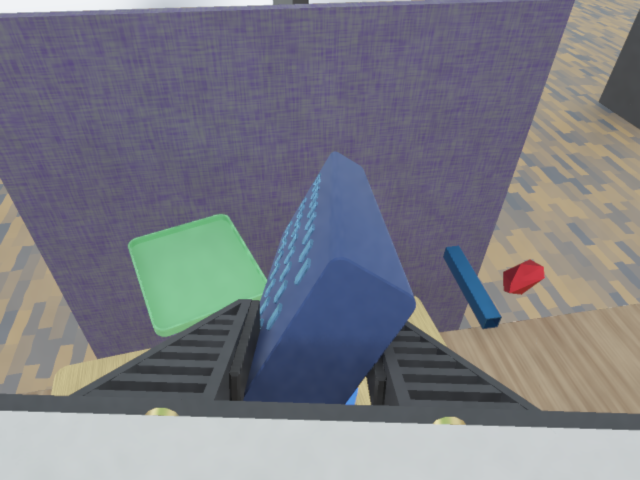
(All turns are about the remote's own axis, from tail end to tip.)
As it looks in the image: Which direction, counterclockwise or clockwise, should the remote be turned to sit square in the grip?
counterclockwise
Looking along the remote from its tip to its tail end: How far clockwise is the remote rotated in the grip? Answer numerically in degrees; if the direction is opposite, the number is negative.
-28
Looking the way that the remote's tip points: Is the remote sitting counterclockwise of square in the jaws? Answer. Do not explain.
no
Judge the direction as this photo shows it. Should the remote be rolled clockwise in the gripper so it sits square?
no
